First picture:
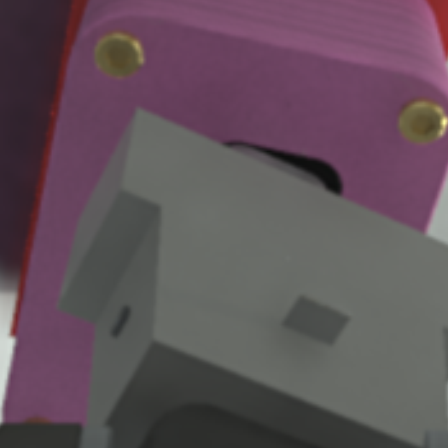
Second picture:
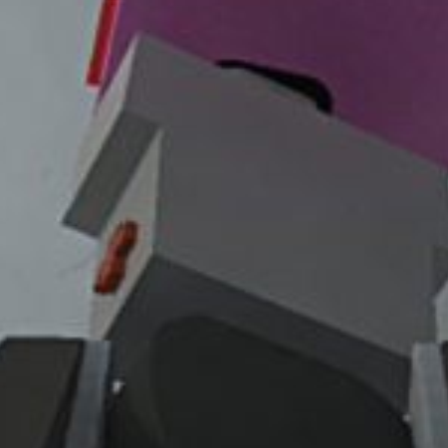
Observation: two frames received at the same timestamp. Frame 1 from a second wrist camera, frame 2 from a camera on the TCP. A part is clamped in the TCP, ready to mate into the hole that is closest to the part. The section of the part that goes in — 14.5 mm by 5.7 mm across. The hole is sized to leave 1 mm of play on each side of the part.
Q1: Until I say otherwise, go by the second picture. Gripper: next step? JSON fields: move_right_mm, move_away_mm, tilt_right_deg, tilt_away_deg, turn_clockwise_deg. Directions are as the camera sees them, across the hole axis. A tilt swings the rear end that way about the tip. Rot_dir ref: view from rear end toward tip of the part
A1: {"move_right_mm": -0.2, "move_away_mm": -0.4, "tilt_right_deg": 0, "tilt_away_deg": 0, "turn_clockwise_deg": -13}
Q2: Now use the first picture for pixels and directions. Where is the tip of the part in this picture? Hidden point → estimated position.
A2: [270, 178]
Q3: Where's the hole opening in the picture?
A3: [271, 180]
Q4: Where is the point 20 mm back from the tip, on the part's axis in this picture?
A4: [269, 273]
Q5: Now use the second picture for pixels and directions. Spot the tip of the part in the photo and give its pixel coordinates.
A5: [266, 100]
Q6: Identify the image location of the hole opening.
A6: [264, 97]
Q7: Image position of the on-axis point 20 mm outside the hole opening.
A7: [263, 187]
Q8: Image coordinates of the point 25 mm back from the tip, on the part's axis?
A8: [264, 217]
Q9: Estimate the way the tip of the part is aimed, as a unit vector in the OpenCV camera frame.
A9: [0.01, -0.45, 0.89]
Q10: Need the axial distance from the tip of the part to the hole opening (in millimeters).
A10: 0.2 mm
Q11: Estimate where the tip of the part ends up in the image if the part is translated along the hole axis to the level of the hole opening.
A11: [266, 99]
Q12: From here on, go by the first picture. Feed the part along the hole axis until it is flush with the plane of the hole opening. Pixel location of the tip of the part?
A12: [270, 177]
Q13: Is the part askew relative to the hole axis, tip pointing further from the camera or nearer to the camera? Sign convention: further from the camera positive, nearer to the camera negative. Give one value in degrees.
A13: 0
